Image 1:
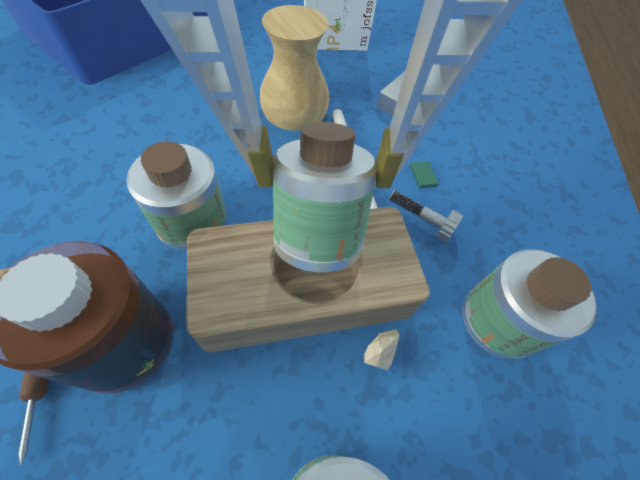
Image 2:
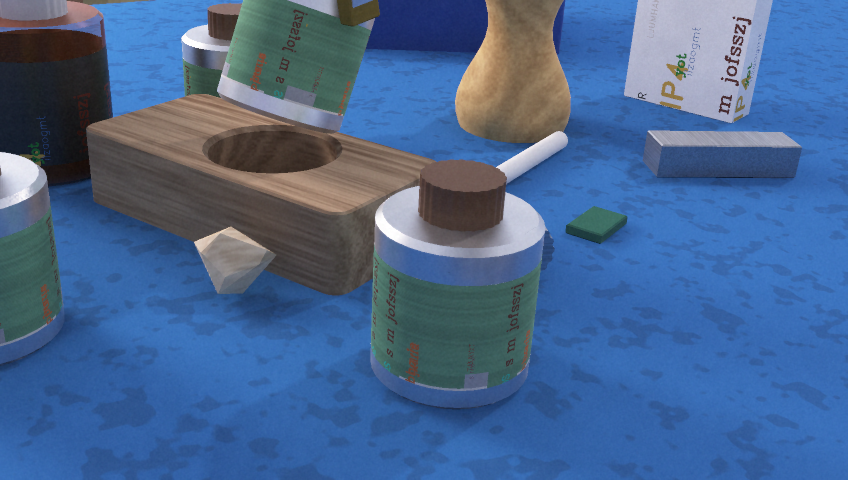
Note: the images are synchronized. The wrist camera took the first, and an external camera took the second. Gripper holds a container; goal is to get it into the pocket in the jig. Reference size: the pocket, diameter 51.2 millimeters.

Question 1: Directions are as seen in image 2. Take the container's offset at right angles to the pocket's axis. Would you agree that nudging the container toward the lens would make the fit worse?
No
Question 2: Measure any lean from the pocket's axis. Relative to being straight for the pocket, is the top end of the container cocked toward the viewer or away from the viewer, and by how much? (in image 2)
Away from the viewer, 13°
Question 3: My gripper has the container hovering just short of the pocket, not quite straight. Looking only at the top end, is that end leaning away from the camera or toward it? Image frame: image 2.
Away from the camera.
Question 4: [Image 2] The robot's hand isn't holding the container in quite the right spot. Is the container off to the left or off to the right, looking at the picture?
It's off to the right.
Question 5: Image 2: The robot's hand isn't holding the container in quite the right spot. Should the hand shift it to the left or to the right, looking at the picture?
It should shift it to the left.
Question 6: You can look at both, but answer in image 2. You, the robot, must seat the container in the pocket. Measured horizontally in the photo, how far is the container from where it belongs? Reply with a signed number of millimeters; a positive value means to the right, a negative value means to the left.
+2 mm
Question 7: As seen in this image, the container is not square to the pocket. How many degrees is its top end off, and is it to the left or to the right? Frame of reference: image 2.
18 degrees, to the right
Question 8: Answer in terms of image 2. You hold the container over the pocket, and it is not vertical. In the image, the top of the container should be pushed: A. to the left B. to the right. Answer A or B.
A
